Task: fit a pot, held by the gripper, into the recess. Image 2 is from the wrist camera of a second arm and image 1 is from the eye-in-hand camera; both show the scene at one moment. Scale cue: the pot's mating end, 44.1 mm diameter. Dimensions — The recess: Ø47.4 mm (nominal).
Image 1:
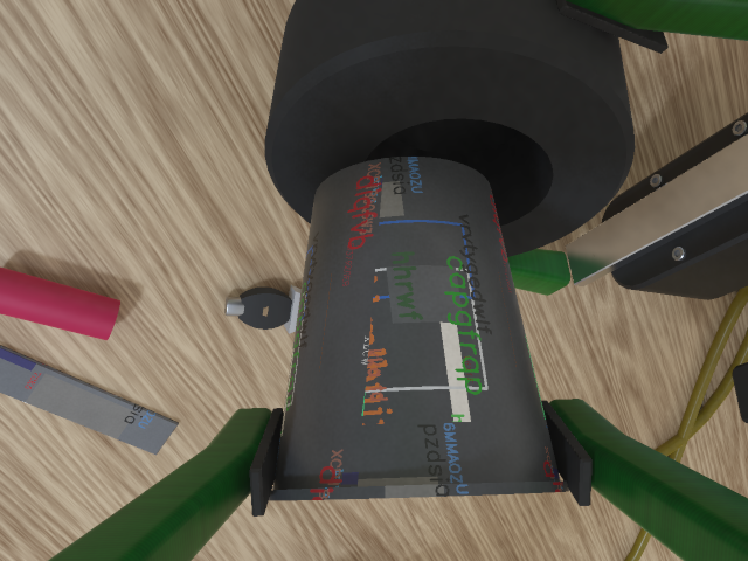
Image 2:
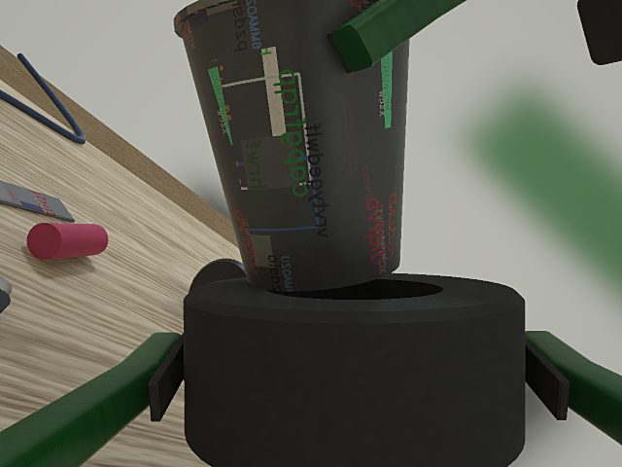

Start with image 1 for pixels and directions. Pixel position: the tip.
(402, 199)
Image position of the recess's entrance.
(455, 183)
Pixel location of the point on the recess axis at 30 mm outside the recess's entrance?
(455, 290)
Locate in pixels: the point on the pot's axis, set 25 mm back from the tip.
(406, 295)
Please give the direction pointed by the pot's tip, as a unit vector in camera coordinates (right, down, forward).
[-0.03, -0.95, 0.32]
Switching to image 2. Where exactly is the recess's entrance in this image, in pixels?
(353, 287)
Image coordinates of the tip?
(323, 269)
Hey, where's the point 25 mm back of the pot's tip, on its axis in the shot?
(313, 183)
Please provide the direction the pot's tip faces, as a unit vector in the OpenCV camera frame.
[0.11, 0.98, 0.16]
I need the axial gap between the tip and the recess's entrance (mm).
4
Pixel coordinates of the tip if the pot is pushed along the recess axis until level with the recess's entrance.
(323, 283)
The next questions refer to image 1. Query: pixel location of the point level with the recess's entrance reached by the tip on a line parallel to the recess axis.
(403, 186)
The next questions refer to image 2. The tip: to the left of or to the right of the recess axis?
left
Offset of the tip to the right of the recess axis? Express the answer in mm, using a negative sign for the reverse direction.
-8
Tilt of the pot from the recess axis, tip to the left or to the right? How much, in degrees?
5.6 deg right
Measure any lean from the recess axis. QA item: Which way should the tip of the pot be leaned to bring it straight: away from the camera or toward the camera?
The tip should be leaned 8.8° toward the camera.
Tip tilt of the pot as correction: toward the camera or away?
As correction, the tip should be tilted 8.8° toward the camera.
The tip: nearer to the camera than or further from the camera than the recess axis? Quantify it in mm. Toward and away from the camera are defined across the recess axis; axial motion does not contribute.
10 mm further
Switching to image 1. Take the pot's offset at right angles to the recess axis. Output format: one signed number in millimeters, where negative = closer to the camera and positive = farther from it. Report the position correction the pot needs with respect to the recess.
-2
